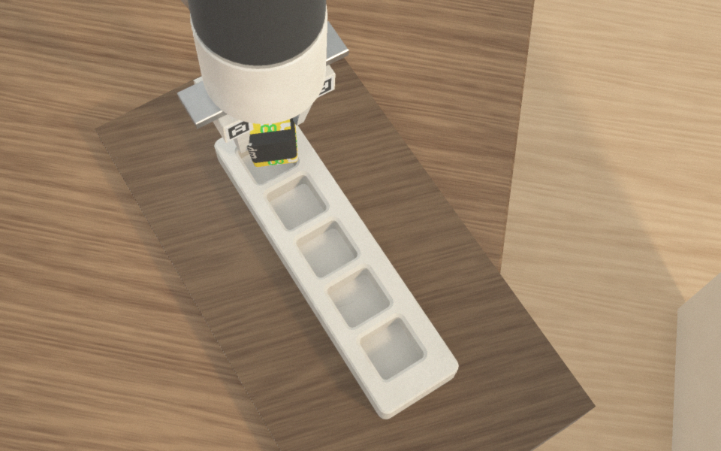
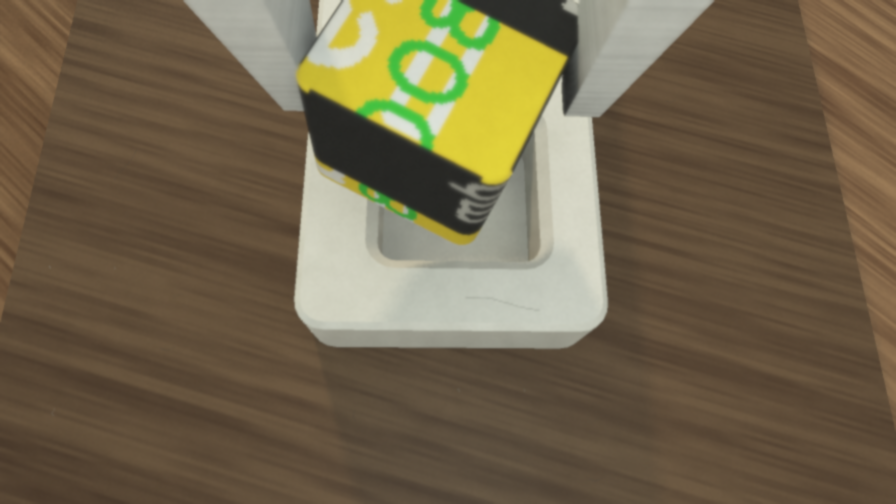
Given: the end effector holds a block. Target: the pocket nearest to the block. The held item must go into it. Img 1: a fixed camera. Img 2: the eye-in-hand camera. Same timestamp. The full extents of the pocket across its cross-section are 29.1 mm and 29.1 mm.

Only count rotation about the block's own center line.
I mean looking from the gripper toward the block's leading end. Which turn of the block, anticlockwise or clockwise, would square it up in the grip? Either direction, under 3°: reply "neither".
Anticlockwise
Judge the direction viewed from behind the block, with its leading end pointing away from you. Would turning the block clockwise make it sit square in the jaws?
No
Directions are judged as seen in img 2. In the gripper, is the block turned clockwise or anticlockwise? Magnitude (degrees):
26° clockwise
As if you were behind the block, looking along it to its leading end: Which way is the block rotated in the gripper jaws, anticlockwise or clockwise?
Clockwise
